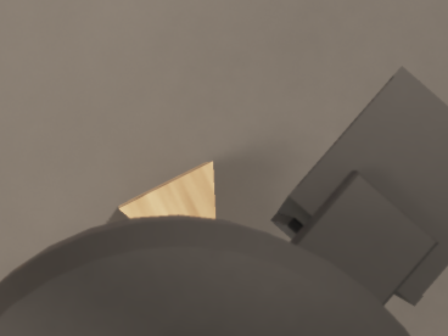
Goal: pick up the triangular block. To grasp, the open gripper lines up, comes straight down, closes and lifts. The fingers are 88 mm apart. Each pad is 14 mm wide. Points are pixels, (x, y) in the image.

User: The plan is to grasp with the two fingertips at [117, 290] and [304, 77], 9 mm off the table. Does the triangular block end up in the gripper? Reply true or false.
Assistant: true
